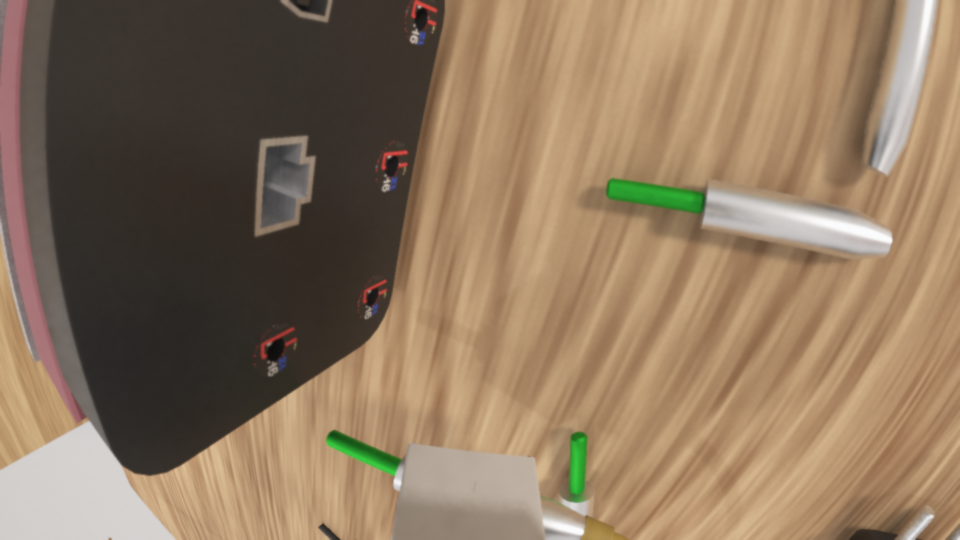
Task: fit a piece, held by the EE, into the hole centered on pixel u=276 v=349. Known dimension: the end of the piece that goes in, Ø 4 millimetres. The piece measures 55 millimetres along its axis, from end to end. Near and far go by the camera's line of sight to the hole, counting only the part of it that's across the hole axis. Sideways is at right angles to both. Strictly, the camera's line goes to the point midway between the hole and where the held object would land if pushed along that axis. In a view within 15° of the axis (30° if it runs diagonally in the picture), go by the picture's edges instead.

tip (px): (329, 436)
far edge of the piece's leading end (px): (331, 438)
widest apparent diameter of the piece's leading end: 12 px
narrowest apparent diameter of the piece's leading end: 5 px
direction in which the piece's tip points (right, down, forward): [-0.94, -0.26, 0.24]
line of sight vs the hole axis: 53°
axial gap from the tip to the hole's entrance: 4.9 mm
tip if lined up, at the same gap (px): (295, 362)
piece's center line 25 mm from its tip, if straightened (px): (428, 496)
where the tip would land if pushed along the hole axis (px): (312, 425)
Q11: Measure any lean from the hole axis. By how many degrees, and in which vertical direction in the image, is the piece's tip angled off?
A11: 7° down
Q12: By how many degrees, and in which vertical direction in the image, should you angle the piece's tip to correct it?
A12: 7° up
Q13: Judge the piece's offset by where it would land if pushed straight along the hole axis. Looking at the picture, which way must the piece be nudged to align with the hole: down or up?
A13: Up
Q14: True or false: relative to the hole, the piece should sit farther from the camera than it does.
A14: False
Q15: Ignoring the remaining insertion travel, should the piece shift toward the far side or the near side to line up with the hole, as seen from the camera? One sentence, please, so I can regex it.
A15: It should shift toward the near side.
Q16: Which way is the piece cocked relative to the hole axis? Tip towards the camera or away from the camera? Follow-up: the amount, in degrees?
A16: 1° towards
